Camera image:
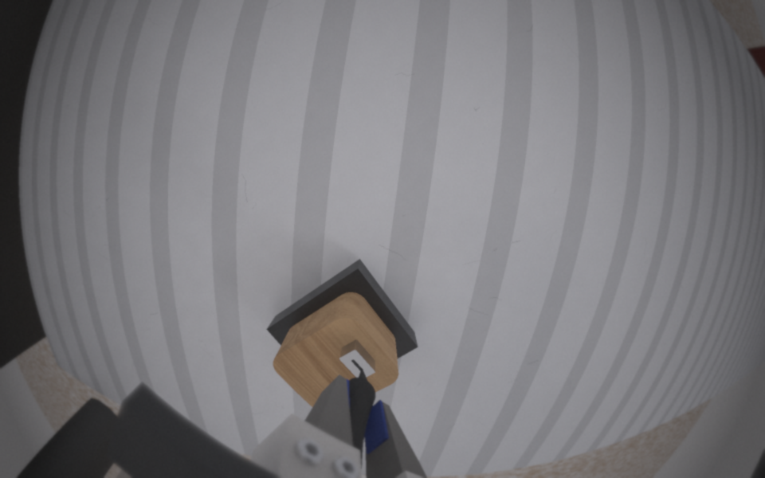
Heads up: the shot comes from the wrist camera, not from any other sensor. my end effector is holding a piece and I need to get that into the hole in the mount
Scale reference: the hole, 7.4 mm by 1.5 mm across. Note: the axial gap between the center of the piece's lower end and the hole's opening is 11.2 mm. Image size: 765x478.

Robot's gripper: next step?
Swing the piece's tail end 6° right and 9° away from the camera, pivoting on its tip. Roll it 14° counterclockwise, as seen from its tail end. Shift the piece 3 mm left and 3 mm away from the camera. Then guide it straight in.

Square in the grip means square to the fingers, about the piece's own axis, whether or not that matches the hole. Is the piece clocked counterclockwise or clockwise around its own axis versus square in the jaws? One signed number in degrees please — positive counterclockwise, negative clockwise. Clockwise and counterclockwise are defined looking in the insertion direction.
-29
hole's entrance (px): (357, 365)
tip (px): (364, 377)
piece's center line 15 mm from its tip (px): (358, 399)
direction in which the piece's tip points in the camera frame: [0.10, -0.10, 0.99]
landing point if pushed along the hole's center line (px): (365, 360)
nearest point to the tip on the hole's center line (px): (355, 383)
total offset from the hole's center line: 4 mm
